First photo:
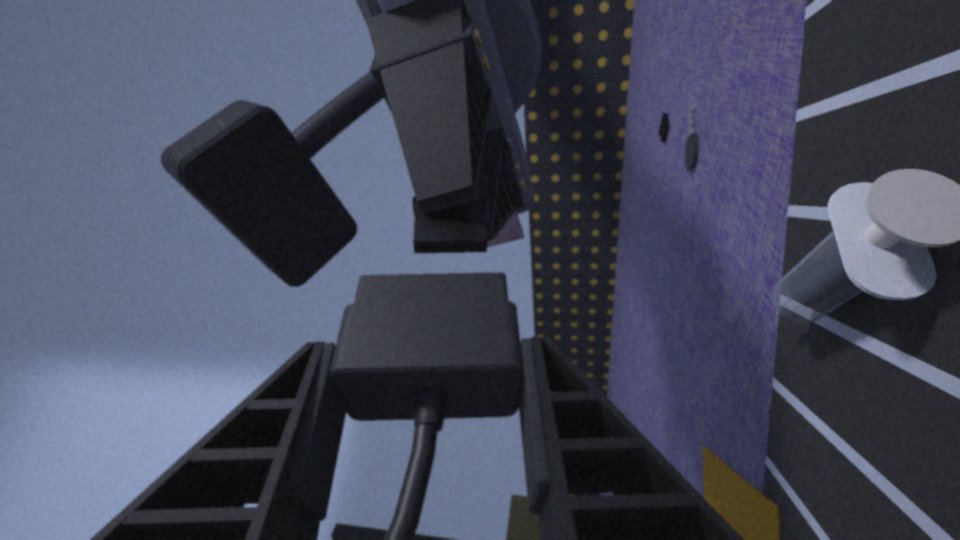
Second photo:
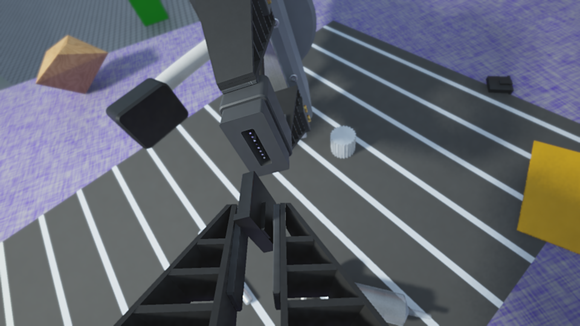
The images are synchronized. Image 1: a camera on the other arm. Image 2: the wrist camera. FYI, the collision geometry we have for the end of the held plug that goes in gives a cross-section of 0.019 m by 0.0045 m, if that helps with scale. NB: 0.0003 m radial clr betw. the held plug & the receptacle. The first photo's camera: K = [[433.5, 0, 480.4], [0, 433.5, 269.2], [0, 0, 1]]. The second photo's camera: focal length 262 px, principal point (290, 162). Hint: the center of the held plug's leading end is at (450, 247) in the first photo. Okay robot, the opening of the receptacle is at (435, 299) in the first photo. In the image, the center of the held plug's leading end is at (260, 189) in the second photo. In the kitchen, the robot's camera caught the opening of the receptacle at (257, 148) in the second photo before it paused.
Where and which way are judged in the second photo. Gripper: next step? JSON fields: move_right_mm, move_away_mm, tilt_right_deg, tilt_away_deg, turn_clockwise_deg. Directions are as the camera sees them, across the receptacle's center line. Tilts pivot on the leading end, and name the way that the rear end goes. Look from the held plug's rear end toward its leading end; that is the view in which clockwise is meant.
{"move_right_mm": -2.1, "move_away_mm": -2.4, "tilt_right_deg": 0, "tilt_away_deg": 2, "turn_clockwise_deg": 2}

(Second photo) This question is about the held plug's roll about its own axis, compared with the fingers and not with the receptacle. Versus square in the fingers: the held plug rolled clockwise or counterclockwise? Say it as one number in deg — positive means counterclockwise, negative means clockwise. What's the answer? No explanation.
20
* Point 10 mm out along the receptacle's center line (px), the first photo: (437, 267)
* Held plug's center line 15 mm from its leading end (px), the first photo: (449, 211)
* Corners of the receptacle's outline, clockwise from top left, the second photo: (240, 132), (253, 128), (272, 163), (260, 166)
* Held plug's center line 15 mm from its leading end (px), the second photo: (257, 226)
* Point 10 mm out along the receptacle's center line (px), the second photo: (255, 167)
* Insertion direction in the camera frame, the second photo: [-0.03, -0.72, 0.69]
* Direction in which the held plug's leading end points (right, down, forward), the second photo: [-0.03, -0.69, 0.72]
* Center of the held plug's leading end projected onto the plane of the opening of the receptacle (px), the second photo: (262, 153)
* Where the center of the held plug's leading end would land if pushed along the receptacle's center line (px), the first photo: (449, 301)

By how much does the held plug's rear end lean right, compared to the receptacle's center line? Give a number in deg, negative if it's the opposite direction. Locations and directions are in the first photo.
-2

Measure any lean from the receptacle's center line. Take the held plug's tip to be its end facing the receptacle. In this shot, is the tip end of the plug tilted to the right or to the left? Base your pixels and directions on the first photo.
It's tilted to the right.

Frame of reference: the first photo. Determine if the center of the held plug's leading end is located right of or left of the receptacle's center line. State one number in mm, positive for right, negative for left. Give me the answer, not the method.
3.1
